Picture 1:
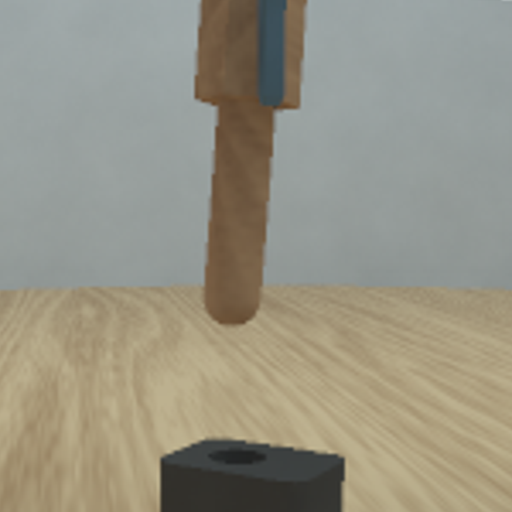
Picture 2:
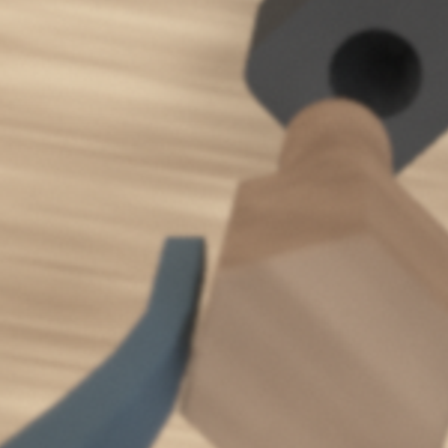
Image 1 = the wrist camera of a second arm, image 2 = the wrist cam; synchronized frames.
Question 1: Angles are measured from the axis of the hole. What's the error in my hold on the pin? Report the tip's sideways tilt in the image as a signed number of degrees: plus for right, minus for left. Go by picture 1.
-4°
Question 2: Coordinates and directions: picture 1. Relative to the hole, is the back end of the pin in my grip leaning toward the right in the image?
Yes
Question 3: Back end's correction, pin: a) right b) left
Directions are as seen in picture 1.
b
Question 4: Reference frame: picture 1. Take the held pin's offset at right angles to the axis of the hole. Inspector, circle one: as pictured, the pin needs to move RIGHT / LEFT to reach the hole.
Right
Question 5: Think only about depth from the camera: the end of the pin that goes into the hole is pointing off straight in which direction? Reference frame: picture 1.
Toward the camera
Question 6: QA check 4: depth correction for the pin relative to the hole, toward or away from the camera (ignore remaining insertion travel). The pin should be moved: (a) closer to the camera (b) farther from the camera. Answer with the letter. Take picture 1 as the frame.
a
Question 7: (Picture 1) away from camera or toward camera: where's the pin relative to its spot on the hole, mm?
away from camera, 5.0 mm
